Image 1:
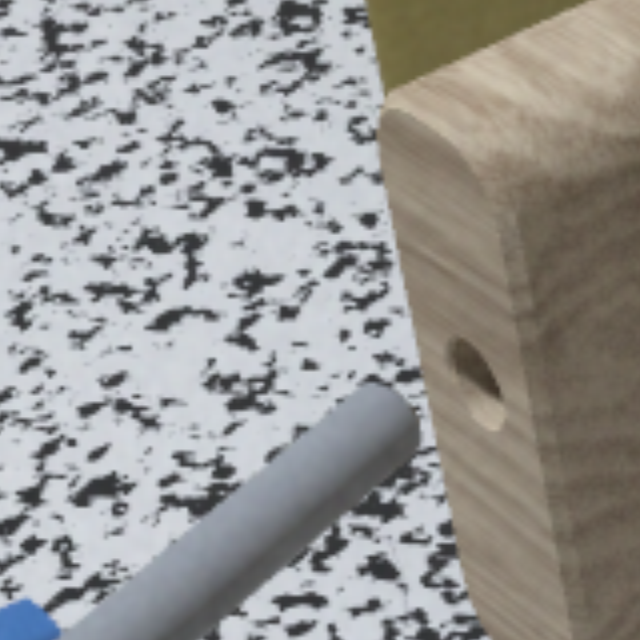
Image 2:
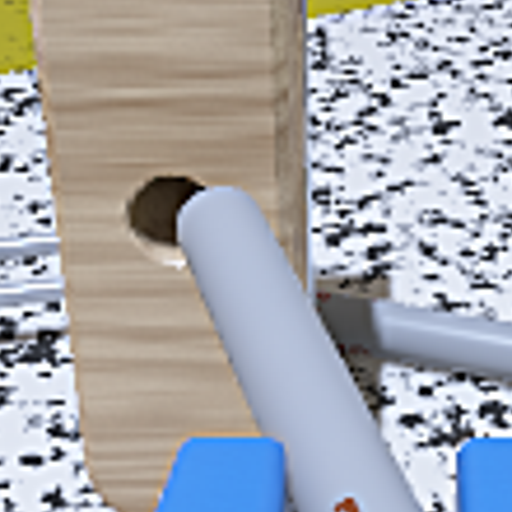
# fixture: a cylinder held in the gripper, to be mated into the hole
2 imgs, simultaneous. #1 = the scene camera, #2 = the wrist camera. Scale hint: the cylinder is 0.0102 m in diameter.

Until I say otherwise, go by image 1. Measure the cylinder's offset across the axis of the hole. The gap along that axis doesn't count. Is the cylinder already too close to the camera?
Yes
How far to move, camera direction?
9.4 mm away from the camera.
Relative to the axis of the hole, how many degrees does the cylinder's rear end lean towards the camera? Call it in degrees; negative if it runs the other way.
12
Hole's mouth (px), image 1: (475, 383)
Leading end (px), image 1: (395, 413)
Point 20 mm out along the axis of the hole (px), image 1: (336, 454)
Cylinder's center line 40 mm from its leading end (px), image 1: (160, 613)
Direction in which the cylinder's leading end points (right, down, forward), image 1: [0.55, -0.52, 0.65]
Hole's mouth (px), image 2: (175, 220)
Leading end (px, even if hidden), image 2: (217, 222)
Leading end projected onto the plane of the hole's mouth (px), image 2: (227, 171)
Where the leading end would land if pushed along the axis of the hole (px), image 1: (497, 360)
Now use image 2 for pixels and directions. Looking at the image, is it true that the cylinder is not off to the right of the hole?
No
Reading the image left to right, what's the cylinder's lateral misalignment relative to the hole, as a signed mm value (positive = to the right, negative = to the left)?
+4.9 mm
